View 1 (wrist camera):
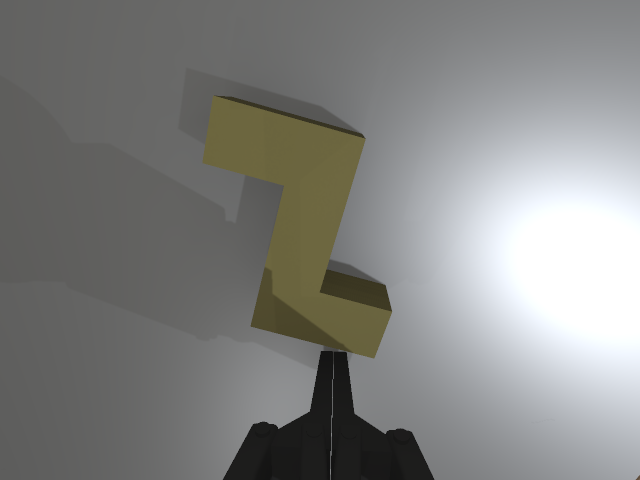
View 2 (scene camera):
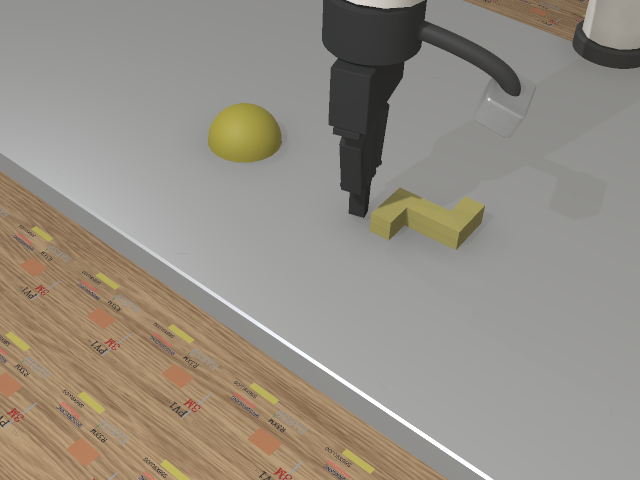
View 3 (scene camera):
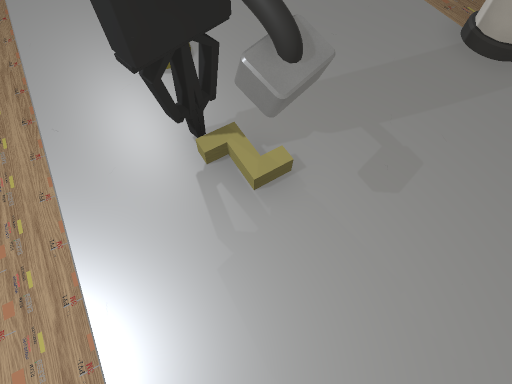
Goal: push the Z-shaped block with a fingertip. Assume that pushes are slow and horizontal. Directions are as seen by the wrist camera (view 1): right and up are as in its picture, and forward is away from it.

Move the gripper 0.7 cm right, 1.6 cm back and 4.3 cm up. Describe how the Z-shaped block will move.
It slides, and turns counterclockwise by about 20° (seen from above).

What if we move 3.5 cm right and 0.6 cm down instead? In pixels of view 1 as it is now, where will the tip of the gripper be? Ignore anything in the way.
[419, 382]

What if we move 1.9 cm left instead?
[285, 366]

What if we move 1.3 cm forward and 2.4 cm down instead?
[332, 410]

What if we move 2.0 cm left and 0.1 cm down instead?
[284, 369]
